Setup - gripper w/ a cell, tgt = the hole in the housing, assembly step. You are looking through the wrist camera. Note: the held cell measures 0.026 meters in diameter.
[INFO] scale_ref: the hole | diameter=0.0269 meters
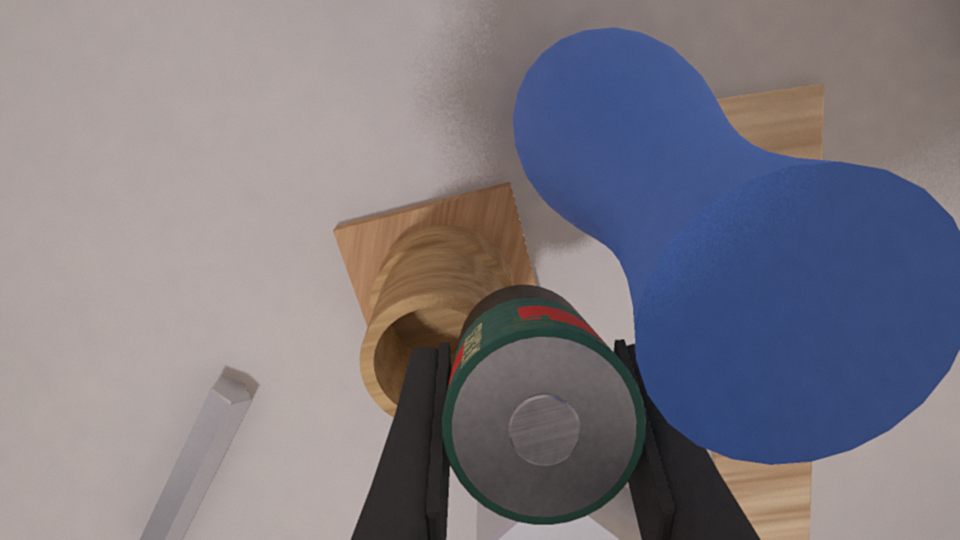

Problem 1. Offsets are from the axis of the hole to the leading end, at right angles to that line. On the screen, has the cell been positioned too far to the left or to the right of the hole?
It has been positioned too far to the right.

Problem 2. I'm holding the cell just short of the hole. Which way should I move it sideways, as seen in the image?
Left.

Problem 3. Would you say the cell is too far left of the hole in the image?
No

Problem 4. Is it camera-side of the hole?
Yes.

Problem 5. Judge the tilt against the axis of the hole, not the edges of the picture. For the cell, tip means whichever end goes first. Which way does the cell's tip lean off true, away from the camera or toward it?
Away
